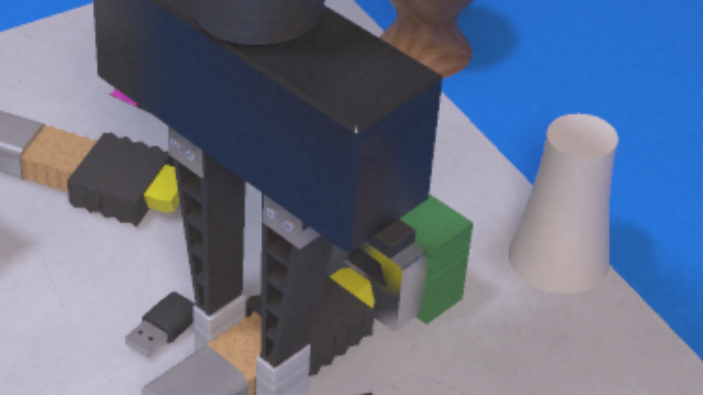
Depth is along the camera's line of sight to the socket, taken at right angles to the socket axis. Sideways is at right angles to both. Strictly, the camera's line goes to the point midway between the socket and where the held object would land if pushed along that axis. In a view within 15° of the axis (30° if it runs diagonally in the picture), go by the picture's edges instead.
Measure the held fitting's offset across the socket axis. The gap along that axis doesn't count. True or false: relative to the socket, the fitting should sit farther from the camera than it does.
False
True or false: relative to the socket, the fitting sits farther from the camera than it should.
True
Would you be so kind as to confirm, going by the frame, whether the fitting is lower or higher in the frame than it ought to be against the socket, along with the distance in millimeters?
Lower, 4.1 mm
